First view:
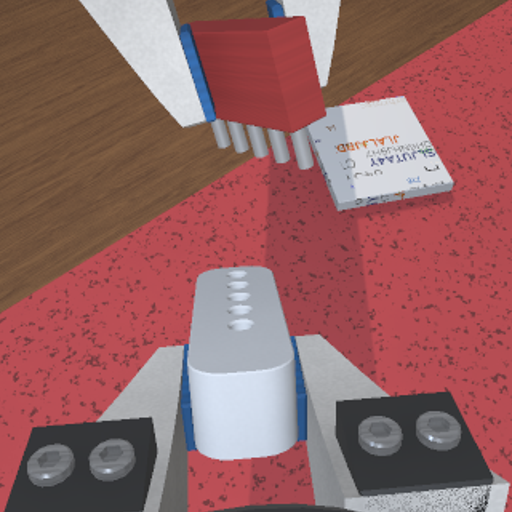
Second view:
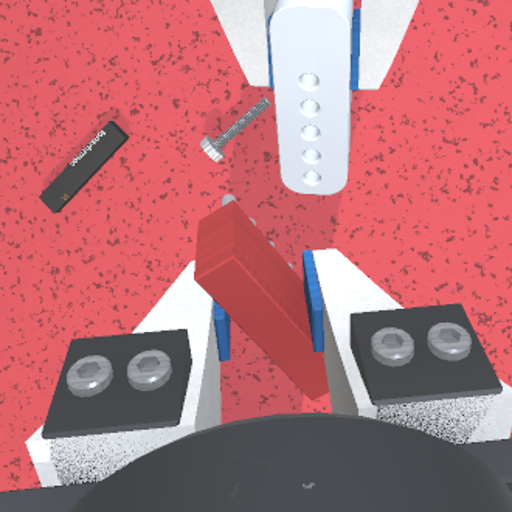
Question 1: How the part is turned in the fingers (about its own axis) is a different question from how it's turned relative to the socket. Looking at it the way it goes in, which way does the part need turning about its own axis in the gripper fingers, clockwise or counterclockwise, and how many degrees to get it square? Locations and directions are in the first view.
31° clockwise
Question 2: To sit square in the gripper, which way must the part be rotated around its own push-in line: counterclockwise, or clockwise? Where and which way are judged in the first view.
It must be rotated clockwise, by 31 degrees.
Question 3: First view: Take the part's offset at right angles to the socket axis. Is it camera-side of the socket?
No.
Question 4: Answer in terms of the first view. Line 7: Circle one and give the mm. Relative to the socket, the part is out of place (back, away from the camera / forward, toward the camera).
Back, away from the camera, 11.7 mm
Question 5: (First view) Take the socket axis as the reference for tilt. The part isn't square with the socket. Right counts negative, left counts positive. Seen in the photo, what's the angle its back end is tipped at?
12°
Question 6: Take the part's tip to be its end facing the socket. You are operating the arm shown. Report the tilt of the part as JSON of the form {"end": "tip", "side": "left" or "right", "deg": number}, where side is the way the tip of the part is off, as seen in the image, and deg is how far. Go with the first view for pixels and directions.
{"end": "tip", "side": "right", "deg": 12}
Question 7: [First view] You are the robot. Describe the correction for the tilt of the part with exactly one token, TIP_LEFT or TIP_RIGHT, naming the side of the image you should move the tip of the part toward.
TIP_LEFT
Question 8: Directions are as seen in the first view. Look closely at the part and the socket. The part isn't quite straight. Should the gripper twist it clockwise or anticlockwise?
clockwise
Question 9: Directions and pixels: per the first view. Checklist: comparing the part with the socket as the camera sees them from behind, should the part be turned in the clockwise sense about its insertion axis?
Yes
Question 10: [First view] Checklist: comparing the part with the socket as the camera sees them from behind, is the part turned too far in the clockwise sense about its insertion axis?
No
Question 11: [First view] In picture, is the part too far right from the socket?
Yes
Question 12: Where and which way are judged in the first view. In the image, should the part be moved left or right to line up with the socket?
Left
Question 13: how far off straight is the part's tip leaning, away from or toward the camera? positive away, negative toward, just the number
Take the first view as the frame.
+13°
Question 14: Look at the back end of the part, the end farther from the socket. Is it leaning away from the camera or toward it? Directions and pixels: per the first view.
Toward it
